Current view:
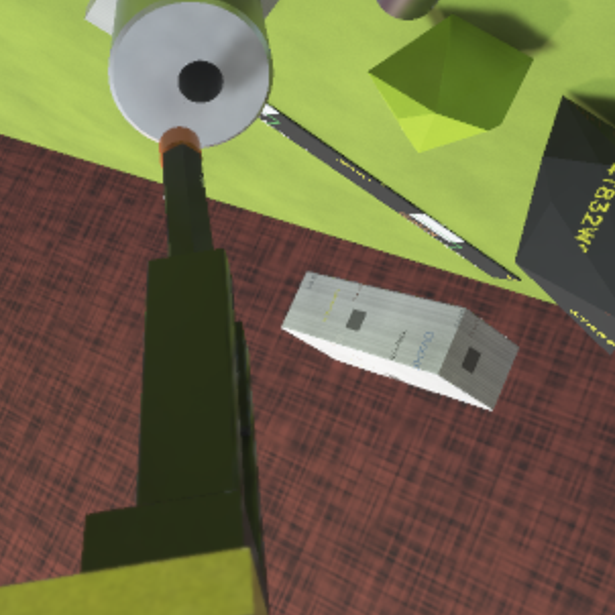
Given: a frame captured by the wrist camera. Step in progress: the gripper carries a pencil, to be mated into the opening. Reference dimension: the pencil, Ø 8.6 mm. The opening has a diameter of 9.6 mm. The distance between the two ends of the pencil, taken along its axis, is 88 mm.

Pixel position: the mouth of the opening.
[200, 82]
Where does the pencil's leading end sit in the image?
[179, 143]
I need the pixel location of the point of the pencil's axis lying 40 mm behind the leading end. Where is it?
[189, 242]
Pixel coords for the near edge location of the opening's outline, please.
[200, 60]
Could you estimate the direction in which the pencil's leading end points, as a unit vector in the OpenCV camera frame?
[-0.11, -0.55, 0.83]
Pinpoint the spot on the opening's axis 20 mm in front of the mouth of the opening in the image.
[202, 125]
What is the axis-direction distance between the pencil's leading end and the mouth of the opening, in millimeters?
9 mm
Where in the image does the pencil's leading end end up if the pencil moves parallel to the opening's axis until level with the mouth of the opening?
[179, 123]
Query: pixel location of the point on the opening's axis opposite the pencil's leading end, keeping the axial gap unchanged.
[201, 100]
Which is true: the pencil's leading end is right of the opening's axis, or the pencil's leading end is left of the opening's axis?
Left
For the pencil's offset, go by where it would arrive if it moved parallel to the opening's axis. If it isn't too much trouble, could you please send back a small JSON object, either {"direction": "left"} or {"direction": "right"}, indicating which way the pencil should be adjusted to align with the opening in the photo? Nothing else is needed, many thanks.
{"direction": "right"}
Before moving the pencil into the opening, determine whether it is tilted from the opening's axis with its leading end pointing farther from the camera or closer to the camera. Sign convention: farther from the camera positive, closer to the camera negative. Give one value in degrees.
3
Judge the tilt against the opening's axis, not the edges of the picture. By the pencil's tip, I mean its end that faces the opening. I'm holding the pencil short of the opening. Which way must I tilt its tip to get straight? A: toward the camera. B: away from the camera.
A
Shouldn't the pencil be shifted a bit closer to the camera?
Yes
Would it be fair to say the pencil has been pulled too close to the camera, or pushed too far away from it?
pushed
